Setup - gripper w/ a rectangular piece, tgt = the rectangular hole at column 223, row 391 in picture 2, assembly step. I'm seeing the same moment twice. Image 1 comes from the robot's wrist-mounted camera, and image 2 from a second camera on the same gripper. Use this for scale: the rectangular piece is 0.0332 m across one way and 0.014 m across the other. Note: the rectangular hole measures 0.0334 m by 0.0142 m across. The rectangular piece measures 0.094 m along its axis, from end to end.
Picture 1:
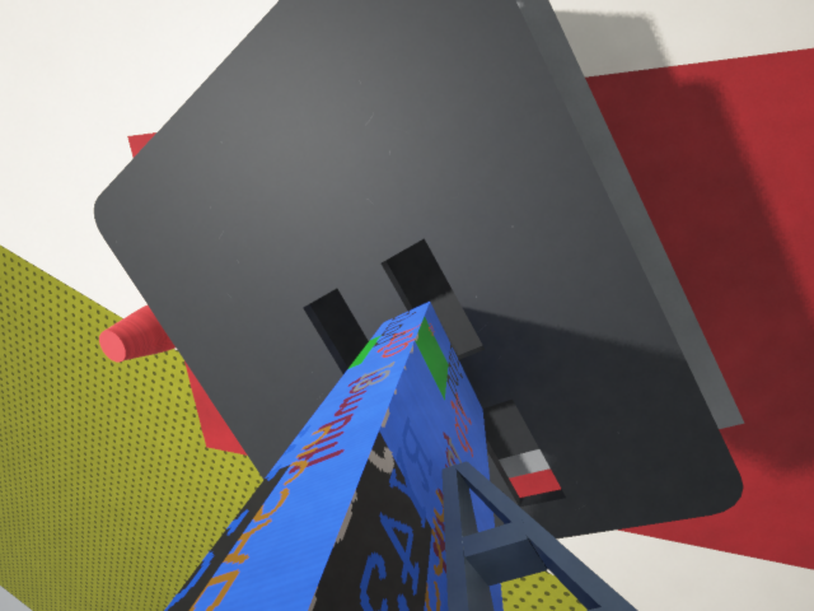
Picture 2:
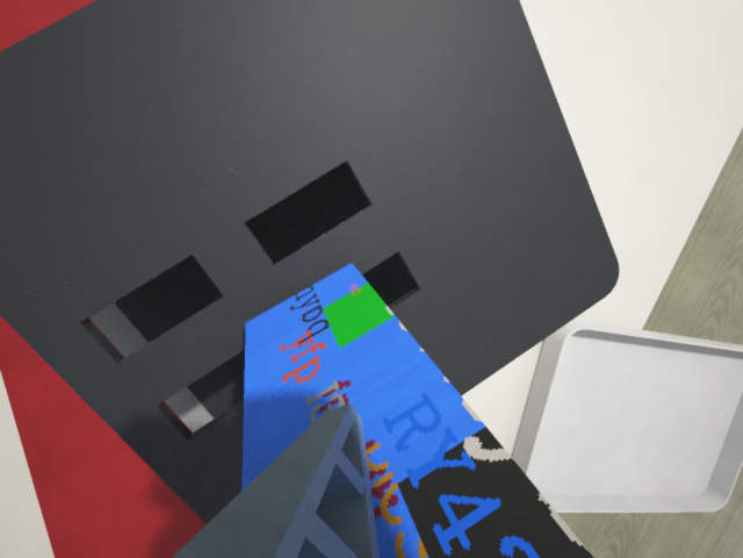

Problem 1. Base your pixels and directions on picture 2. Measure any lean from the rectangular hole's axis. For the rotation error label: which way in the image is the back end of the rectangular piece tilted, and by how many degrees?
Right, 8.3°

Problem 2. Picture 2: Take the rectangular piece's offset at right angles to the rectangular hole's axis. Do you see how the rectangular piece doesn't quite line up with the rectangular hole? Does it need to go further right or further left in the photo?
It needs to go further left.

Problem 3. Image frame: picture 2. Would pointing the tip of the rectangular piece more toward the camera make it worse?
Yes

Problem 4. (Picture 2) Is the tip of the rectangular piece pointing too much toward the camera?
Yes

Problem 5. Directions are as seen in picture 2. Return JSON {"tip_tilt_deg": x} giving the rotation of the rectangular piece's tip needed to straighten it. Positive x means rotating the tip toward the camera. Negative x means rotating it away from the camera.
{"tip_tilt_deg": -8.4}

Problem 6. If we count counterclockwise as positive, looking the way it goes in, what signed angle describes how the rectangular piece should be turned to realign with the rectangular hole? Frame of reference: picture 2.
3.1°

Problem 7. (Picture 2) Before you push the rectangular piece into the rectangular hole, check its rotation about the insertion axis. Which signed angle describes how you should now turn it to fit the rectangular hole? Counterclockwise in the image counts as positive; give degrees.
+3.1°

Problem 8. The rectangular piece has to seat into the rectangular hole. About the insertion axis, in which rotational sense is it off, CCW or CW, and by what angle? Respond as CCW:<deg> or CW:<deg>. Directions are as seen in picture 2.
CW:3.1

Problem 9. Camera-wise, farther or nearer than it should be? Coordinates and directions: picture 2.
Nearer
